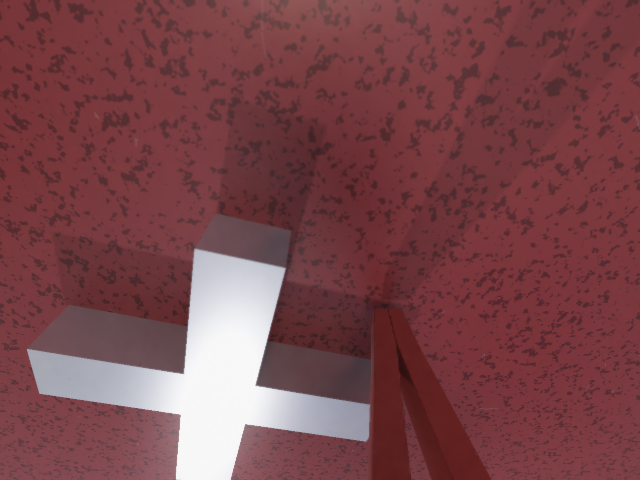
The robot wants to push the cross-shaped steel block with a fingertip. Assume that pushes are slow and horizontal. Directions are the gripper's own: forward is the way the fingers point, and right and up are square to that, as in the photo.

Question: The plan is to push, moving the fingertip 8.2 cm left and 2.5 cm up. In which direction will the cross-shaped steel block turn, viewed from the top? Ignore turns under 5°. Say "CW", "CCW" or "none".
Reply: CCW

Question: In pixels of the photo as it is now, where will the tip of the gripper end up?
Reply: [158, 263]

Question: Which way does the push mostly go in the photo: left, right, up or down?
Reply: left

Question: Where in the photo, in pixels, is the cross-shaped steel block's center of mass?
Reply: [223, 376]

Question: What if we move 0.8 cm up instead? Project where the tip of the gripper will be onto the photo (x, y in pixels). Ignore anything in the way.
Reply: [387, 305]
